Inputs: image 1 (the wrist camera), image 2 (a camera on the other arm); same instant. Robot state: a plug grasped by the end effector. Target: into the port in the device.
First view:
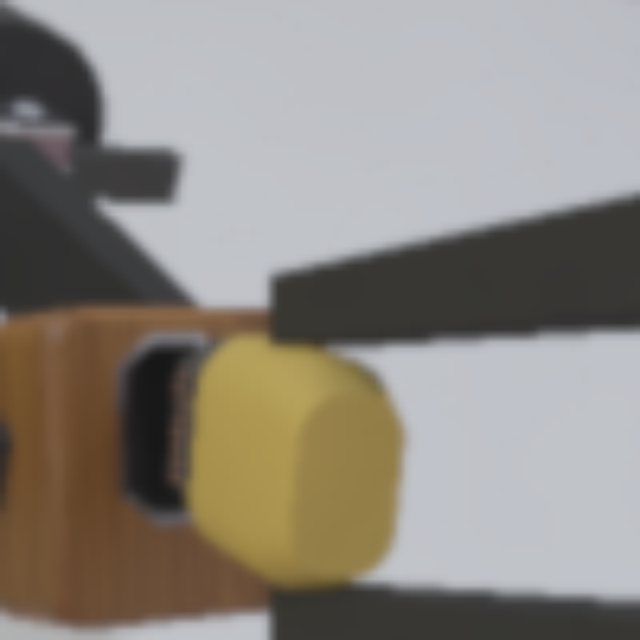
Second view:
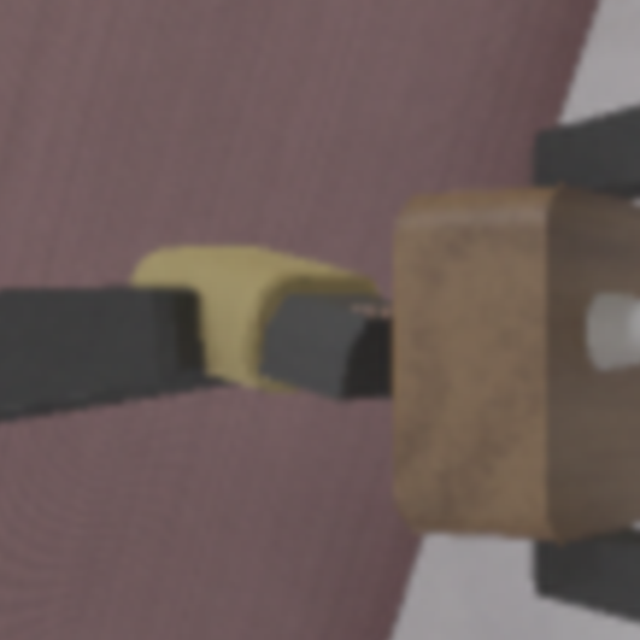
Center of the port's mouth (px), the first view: [164, 428]
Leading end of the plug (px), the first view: [213, 423]
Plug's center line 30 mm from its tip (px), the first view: [327, 477]
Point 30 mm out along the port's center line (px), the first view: [332, 424]
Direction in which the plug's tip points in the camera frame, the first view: [-0.33, -0.20, 0.92]
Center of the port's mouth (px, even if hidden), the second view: [452, 332]
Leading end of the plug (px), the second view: [403, 357]
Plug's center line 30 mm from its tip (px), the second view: [209, 300]
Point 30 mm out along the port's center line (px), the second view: [216, 335]
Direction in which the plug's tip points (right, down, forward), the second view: [0.77, 0.22, -0.60]
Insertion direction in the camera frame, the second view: [0.88, 0.00, -0.47]
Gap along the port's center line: 5.6 mm
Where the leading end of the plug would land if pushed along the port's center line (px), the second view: [451, 357]
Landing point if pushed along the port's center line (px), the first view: [184, 424]

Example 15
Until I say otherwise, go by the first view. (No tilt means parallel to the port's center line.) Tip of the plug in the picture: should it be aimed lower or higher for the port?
lower

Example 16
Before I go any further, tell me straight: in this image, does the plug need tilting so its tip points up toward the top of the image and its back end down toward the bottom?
No

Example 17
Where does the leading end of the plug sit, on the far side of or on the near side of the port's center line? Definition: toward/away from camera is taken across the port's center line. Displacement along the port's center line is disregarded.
Far side

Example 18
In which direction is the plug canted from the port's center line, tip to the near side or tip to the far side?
Far side

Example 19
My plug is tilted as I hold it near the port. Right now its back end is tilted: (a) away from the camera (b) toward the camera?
b

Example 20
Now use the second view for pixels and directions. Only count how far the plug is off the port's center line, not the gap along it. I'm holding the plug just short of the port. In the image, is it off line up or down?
down

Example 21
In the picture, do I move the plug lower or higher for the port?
Move it higher in the picture.
